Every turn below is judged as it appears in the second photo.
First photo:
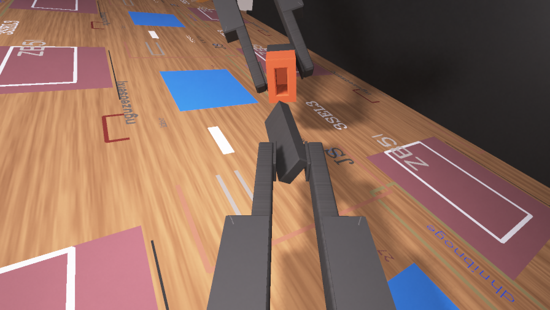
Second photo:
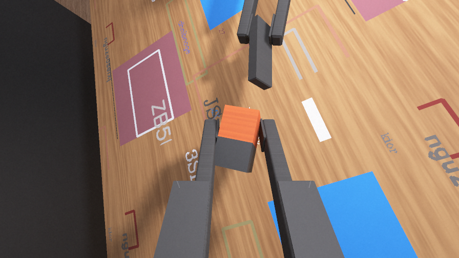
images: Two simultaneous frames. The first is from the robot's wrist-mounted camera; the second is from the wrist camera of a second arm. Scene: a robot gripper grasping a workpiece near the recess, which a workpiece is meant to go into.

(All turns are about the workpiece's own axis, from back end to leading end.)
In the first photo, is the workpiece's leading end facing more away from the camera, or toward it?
Away

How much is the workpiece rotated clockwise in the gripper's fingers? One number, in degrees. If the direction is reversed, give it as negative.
-32

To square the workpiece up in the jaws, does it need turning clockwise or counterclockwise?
Clockwise
